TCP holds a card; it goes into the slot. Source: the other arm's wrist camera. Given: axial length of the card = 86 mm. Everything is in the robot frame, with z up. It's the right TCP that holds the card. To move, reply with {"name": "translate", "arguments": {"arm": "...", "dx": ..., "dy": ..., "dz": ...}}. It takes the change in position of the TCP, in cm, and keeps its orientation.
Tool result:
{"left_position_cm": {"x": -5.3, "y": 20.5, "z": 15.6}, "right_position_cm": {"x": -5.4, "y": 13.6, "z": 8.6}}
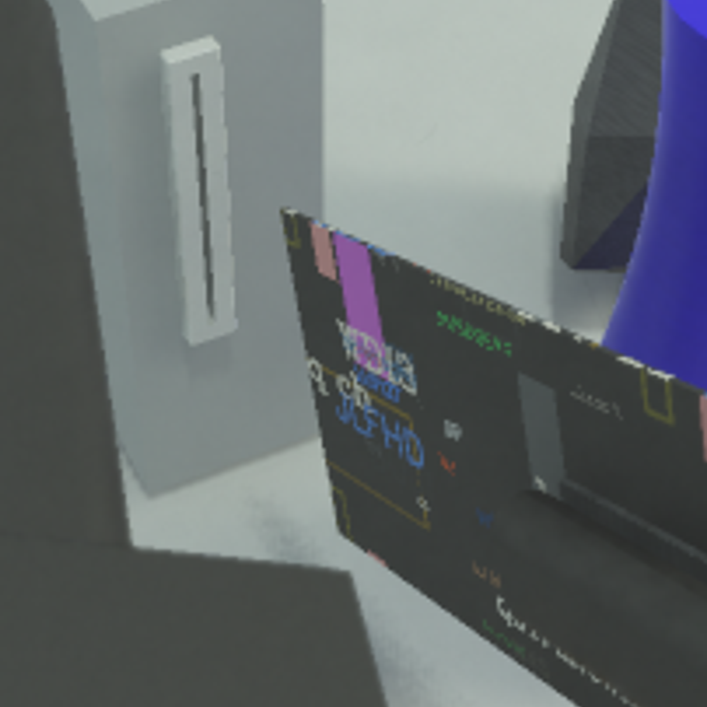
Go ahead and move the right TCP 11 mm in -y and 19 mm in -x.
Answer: {"name": "translate", "arguments": {"arm": "right", "dx": -1.9, "dy": -1.1, "dz": 0.0}}
